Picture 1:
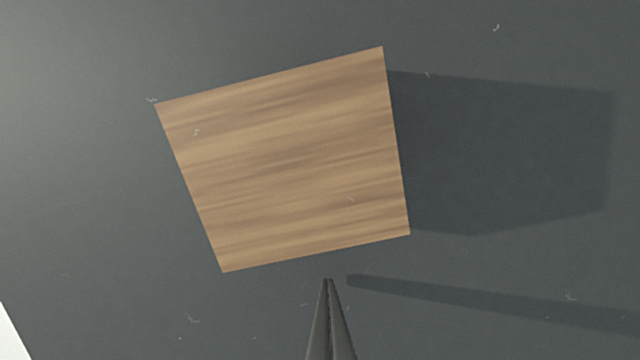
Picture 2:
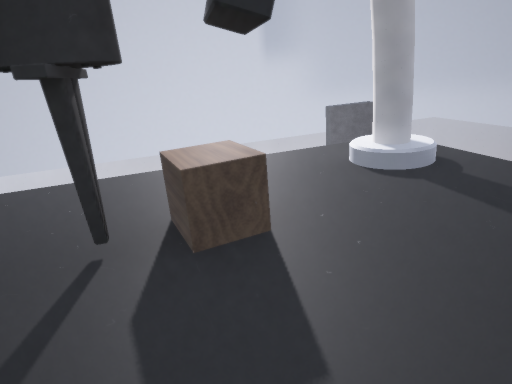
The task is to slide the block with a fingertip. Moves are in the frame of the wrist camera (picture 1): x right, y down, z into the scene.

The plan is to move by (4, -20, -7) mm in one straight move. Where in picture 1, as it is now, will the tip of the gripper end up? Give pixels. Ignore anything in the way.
(336, 249)

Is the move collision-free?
Yes.
